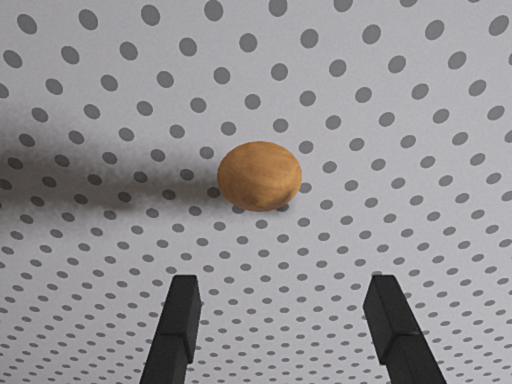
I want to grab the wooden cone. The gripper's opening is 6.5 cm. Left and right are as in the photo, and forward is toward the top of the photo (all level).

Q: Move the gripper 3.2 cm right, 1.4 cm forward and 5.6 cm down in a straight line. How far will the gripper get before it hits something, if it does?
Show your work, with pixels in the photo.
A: Path of the gripper's tip: (283, 291) to (341, 180)
Height above the table: 5.5 cm to -0.1 cm
After 4.3 cm, a finger hits the wooden cone at (253, 203).
Answer: About 4.3 cm
